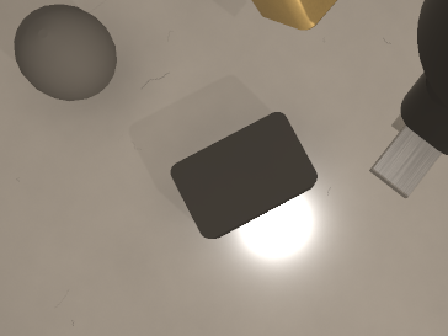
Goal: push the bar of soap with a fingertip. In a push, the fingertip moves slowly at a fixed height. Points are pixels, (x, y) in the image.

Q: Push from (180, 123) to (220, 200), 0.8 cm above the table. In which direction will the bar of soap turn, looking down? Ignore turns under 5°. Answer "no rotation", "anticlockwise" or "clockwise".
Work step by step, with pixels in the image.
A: In the image, it goes mostly down.
The center of mass is at (245, 176).
The push's line passes left of the center of mass.
Pushing down, left of the center of mass, turns it counterclockwise.
Answer: anticlockwise
